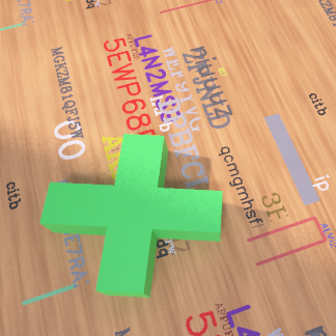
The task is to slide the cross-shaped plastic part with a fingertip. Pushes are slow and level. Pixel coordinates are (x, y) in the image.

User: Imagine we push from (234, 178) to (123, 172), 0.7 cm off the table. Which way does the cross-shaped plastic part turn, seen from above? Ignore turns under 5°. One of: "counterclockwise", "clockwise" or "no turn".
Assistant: counterclockwise
